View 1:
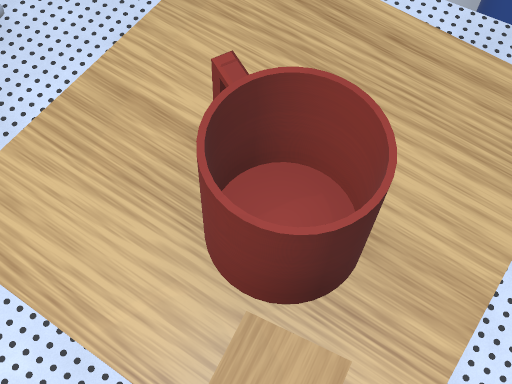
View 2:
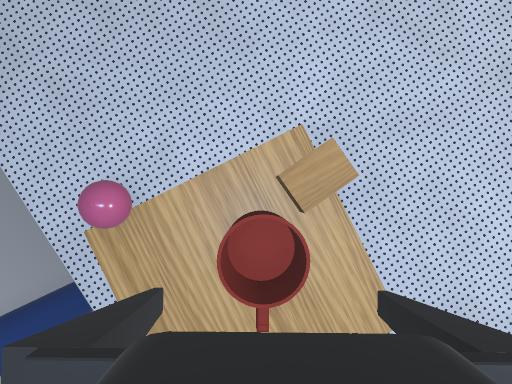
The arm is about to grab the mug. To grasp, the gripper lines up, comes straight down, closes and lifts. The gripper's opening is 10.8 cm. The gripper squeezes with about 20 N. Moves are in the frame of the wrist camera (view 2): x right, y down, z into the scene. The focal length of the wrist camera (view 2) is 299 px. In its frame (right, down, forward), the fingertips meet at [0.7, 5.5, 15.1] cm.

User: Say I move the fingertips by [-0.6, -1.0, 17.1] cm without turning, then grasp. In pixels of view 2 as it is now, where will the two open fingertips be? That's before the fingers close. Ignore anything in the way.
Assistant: [206, 233] and [307, 234]

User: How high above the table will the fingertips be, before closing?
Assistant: 3.5 cm

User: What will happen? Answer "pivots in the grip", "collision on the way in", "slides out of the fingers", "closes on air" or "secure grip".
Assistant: secure grip
